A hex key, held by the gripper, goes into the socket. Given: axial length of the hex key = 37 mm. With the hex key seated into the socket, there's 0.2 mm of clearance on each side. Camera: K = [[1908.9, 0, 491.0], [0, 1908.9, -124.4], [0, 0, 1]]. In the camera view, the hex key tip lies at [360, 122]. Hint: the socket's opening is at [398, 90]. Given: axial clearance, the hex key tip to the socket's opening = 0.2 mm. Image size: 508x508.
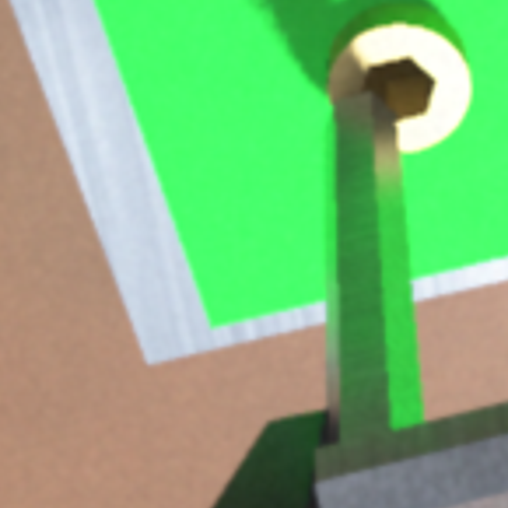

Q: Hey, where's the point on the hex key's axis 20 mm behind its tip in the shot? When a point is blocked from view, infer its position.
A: [369, 304]
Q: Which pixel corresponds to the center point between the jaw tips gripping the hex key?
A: [496, 416]
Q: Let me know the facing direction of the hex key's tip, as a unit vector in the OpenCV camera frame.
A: [-0.09, -0.34, 0.94]
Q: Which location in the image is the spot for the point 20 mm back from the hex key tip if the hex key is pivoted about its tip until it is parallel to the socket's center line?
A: [359, 316]
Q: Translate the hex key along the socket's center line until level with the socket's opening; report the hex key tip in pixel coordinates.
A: [360, 120]
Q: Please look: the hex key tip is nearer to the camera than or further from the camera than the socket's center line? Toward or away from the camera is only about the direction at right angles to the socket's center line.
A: Further
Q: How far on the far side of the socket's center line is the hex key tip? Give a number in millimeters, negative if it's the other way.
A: 2.0
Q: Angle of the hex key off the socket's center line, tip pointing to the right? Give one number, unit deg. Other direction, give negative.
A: -1
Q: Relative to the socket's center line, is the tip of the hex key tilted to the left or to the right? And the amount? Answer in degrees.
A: 1° left
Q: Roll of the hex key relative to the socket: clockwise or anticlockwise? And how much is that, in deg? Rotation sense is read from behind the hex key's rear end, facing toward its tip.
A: 0°
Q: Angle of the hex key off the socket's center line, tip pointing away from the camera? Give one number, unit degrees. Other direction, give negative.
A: 2
